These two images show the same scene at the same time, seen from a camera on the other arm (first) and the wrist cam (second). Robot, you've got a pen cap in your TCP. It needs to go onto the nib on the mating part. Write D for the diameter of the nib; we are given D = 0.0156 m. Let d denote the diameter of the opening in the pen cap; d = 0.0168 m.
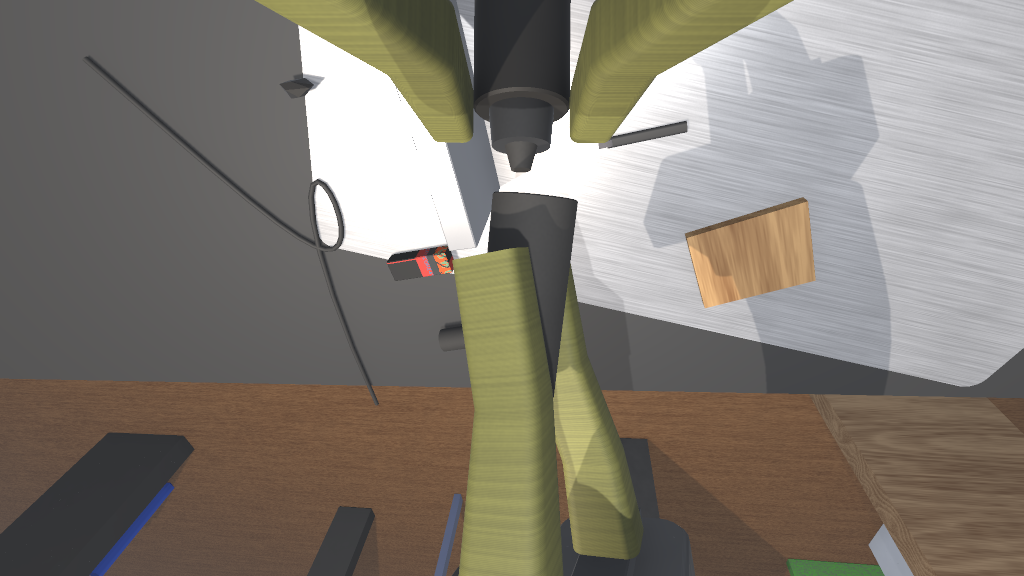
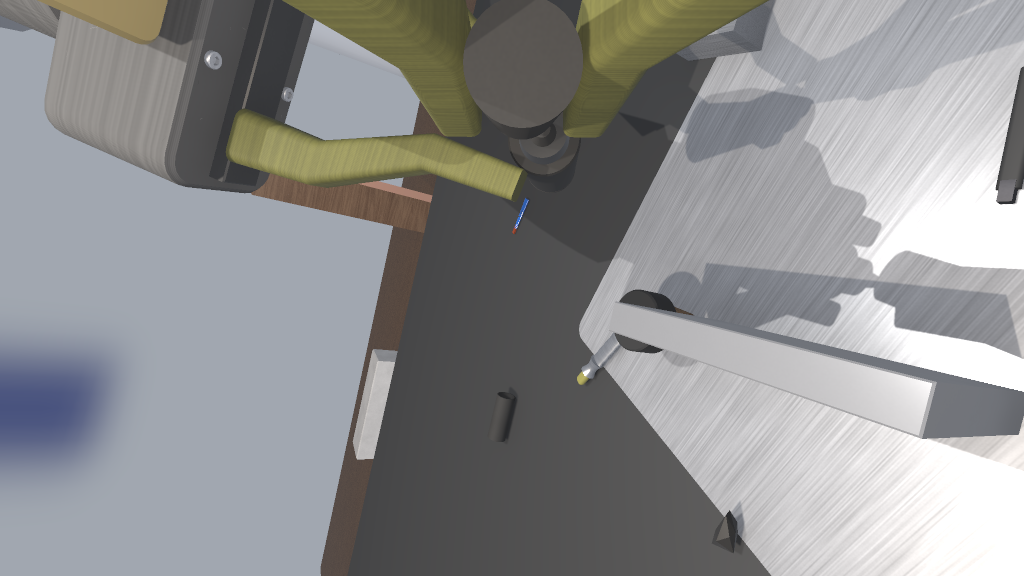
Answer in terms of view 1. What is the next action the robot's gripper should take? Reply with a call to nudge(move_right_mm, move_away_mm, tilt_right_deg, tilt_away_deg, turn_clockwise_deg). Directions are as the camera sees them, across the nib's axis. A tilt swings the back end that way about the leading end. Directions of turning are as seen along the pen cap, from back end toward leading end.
nudge(-3.4, 6.5, 6, -8, 0)
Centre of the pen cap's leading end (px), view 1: [535, 196]
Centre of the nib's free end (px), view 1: [520, 170]
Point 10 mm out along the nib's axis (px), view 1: [520, 211]
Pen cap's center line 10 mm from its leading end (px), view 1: [530, 241]
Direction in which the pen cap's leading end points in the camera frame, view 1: [0.10, -0.98, -0.15]
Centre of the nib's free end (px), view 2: [541, 128]
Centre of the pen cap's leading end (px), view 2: [522, 101]
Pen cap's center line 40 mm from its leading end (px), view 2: [522, 71]
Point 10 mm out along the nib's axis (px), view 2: [540, 120]
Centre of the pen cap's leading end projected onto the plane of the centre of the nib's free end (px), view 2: [525, 108]
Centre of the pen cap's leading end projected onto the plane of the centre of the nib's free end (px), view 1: [535, 162]

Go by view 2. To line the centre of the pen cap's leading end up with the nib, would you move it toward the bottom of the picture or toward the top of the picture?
Down
